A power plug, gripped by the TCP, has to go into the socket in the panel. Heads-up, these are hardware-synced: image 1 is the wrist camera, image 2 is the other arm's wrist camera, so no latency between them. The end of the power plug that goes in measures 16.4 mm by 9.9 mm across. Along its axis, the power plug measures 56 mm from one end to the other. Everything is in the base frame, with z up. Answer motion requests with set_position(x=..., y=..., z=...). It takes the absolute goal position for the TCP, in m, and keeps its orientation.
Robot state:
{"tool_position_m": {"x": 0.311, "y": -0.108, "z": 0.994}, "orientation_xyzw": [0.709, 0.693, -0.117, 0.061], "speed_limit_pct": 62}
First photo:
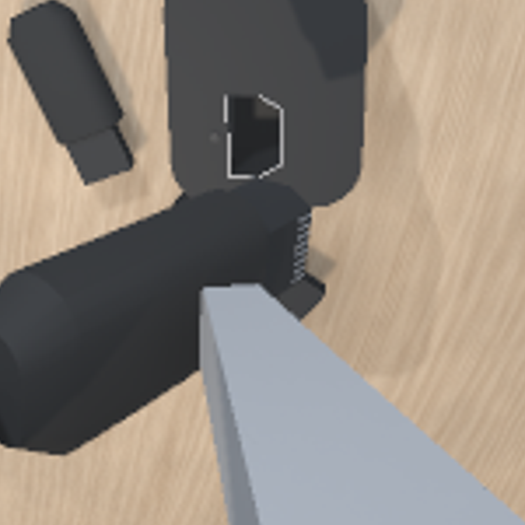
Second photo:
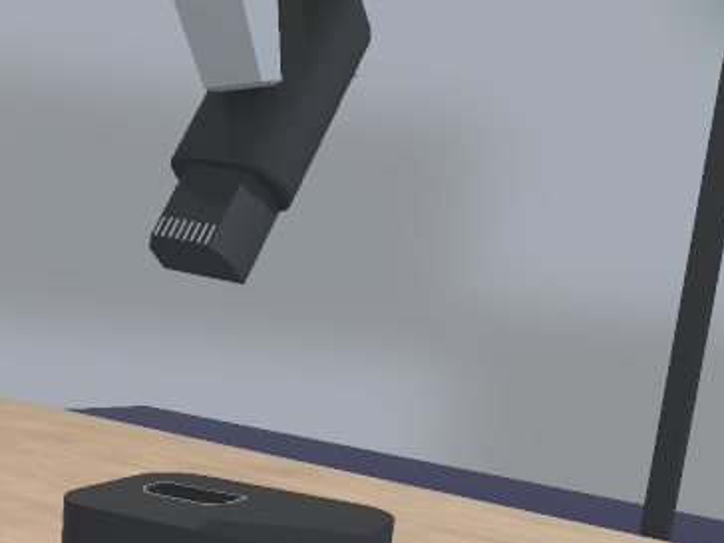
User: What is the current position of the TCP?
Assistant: {"x": 0.311, "y": -0.108, "z": 0.994}

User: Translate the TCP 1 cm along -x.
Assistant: set_position(x=0.301, y=-0.108, z=0.994)
